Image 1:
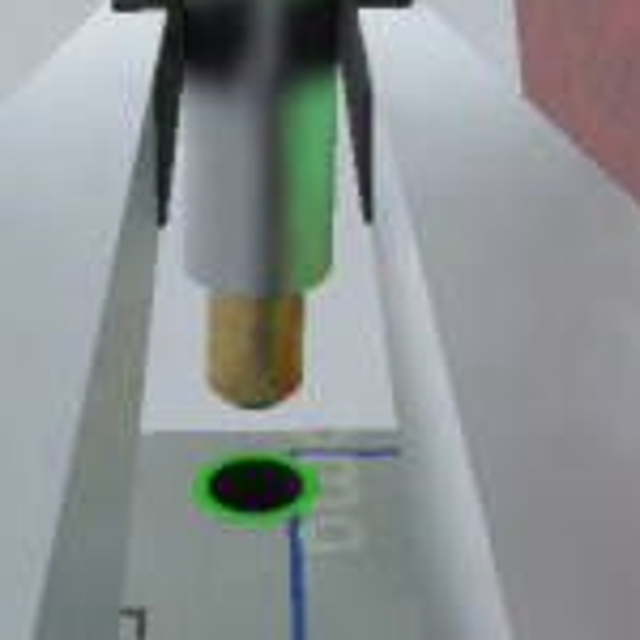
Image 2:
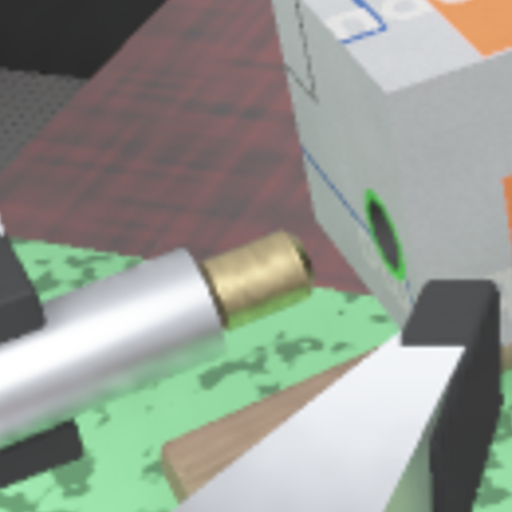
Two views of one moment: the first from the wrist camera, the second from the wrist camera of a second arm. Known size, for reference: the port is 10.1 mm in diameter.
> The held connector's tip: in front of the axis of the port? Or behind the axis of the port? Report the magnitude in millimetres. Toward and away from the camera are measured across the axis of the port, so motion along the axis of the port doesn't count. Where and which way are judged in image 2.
0.6 mm behind
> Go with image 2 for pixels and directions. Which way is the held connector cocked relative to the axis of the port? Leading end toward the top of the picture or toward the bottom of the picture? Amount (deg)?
2 degrees up
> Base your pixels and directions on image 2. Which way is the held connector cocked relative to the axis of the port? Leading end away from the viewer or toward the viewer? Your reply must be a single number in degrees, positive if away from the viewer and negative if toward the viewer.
-1
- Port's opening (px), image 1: [255, 485]
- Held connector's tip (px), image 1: [253, 392]
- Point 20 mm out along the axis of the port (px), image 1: [252, 305]
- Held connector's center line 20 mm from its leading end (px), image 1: [257, 206]
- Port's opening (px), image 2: [384, 235]
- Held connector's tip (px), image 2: [305, 260]
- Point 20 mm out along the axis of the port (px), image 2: [241, 288]
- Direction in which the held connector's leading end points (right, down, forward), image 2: [0.86, -0.36, 0.37]
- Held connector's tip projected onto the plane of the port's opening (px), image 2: [382, 232]
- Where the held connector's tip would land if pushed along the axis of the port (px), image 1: [255, 490]
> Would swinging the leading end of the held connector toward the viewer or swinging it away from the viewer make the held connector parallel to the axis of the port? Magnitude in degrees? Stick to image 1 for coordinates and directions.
0 degrees
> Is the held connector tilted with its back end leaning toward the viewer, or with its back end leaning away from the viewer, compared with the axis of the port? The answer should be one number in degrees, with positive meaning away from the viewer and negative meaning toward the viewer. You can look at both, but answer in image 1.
0
